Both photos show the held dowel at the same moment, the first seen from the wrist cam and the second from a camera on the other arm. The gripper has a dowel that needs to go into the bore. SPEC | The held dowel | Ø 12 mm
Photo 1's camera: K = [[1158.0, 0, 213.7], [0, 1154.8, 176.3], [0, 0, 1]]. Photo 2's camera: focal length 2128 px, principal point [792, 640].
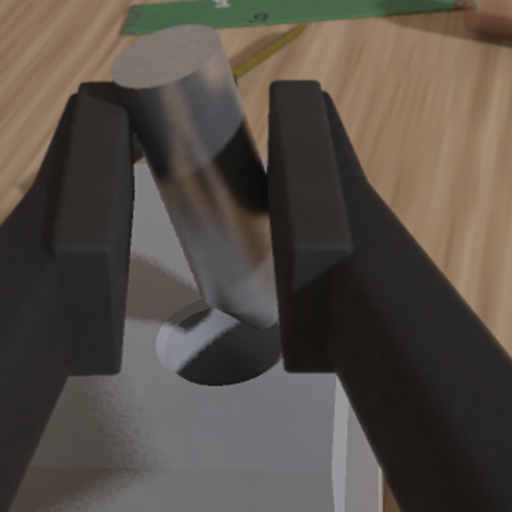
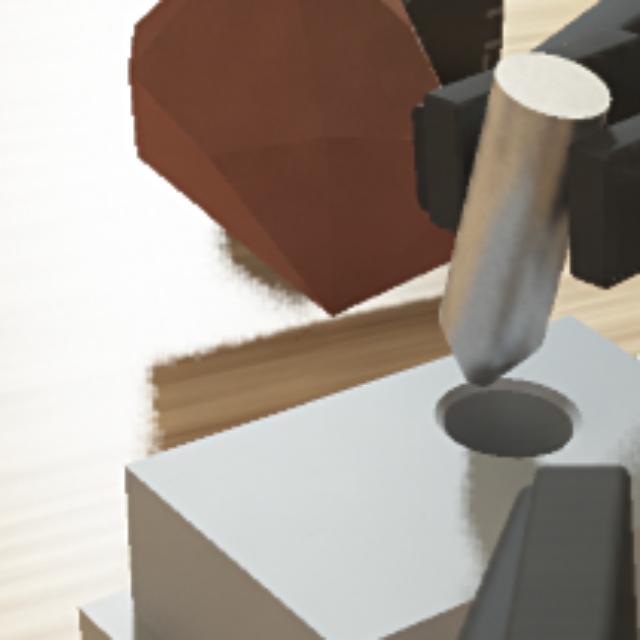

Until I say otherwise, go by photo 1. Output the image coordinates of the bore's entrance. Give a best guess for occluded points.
[223, 338]

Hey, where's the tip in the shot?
[263, 318]

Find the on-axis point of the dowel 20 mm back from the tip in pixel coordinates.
[215, 190]

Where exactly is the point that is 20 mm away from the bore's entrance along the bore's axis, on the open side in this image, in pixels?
[203, 205]

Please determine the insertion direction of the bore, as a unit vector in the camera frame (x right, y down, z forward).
[0.11, 0.83, 0.55]

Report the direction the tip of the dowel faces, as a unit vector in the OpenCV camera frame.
[0.29, 0.78, 0.55]

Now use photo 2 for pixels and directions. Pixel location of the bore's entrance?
[509, 416]

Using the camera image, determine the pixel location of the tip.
[478, 376]

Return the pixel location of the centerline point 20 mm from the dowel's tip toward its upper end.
[516, 231]

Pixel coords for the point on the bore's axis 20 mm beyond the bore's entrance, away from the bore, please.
[520, 259]

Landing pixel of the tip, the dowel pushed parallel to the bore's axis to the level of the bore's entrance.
[477, 396]

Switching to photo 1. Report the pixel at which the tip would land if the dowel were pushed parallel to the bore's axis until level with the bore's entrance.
[265, 336]

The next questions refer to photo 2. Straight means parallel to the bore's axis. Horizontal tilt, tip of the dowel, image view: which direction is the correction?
Right

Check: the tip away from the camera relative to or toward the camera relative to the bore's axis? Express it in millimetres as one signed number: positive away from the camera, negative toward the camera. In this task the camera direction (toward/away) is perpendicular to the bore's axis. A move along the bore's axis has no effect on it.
3.7

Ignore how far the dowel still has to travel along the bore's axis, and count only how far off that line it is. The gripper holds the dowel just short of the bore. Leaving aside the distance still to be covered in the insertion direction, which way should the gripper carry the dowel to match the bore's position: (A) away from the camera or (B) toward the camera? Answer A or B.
B

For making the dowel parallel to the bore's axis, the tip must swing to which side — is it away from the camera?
No

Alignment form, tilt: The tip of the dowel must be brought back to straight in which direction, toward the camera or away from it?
The tip must be brought back 6° toward the camera.

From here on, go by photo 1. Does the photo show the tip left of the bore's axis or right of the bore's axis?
Right
